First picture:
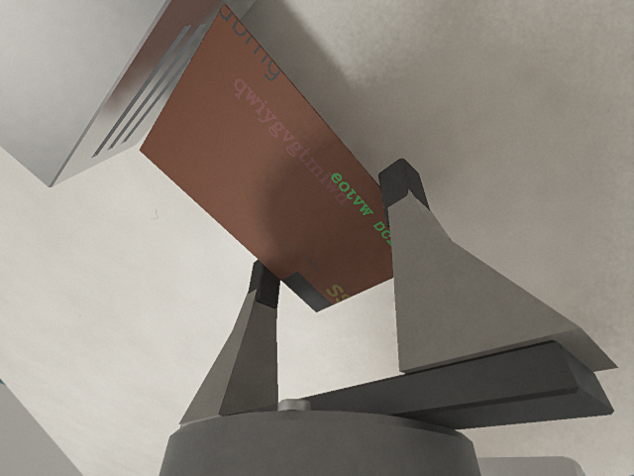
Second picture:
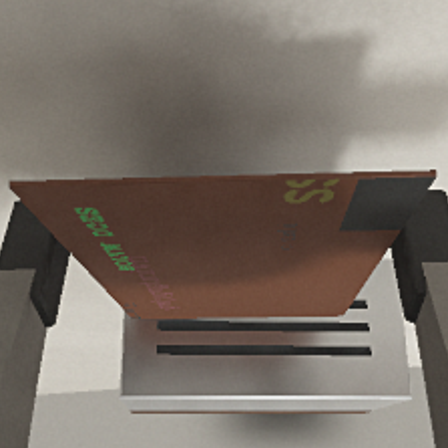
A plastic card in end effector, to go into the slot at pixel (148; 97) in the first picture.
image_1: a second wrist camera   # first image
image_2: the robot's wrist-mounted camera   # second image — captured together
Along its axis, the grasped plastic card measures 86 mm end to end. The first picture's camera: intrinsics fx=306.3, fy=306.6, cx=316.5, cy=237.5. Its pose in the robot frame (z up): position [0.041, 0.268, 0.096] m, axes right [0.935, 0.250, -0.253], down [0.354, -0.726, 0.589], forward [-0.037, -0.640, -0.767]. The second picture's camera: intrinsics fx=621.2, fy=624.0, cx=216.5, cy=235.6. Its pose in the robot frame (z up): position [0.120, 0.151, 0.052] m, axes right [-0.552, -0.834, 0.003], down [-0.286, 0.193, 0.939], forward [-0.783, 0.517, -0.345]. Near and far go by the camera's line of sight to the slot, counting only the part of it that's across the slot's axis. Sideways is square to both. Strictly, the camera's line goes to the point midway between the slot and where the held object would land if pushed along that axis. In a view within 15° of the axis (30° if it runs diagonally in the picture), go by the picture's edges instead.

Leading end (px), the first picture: [174, 89]
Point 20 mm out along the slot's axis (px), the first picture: [200, 155]
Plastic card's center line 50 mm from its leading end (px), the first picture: [298, 216]
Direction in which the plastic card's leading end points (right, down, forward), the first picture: [-0.68, -0.69, -0.27]
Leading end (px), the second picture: [236, 316]
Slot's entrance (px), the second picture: [264, 326]
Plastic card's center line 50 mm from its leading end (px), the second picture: [229, 260]
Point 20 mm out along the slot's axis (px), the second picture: [275, 308]
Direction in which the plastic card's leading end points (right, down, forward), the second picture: [0.06, 0.32, 0.94]
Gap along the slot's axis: 3 mm
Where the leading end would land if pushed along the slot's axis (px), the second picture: [235, 318]
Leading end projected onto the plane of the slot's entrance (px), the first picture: [165, 79]
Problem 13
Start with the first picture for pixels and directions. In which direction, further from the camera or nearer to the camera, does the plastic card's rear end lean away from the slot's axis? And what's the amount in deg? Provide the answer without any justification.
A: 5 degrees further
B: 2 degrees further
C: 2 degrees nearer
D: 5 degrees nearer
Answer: D
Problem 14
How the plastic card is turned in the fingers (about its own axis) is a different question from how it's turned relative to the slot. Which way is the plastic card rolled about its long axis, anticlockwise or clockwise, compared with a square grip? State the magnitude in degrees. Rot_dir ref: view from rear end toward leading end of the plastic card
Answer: 0 degrees
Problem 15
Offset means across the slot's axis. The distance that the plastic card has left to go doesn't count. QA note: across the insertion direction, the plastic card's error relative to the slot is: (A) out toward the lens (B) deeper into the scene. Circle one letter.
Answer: A
